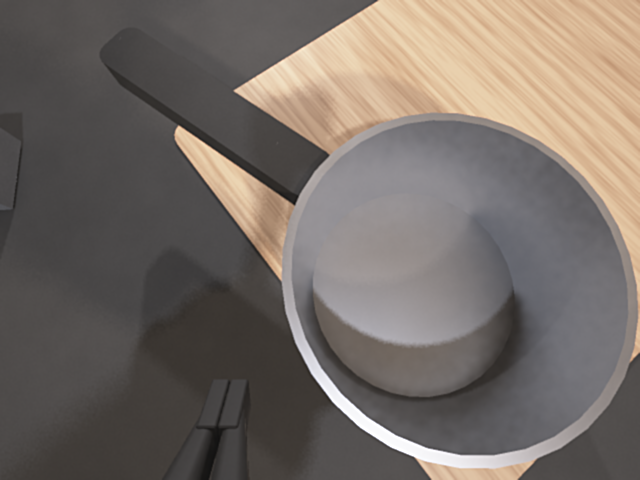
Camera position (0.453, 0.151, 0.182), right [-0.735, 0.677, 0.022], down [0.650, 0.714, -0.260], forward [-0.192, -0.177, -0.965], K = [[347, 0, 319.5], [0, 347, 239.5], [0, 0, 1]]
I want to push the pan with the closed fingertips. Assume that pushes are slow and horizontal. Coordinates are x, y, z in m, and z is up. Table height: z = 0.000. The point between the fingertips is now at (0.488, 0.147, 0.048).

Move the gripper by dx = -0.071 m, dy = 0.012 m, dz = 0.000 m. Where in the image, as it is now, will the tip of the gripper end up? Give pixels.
(394, 284)

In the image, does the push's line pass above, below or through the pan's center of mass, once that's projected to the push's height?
Through it

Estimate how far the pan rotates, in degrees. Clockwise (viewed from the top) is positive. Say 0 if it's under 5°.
0
